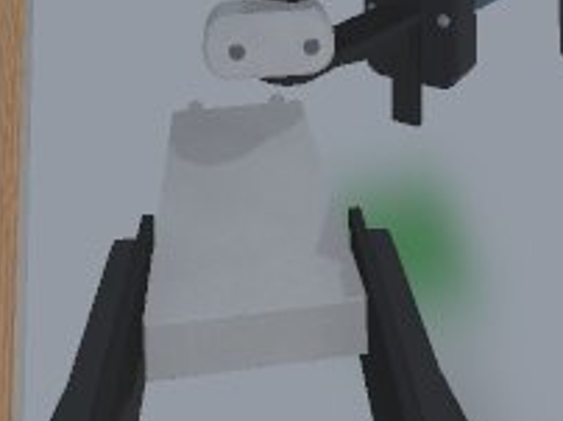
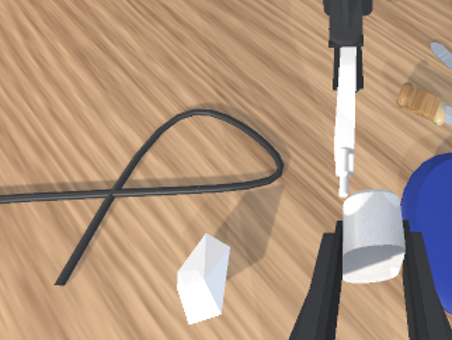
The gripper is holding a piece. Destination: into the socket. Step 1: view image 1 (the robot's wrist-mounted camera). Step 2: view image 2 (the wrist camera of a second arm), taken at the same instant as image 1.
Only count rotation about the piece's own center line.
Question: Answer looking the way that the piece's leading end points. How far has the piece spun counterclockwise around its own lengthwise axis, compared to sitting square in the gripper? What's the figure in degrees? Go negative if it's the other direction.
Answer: 2
